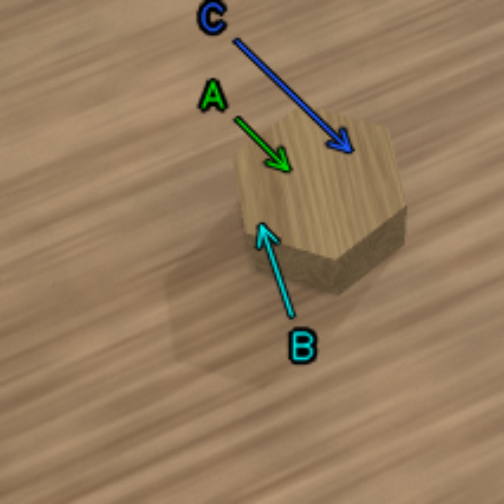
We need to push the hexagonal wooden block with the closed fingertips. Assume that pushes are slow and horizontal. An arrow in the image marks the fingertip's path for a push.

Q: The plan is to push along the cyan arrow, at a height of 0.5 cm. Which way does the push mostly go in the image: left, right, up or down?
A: up

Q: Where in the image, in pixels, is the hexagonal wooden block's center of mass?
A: (320, 200)

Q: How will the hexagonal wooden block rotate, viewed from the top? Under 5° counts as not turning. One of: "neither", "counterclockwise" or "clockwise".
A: clockwise
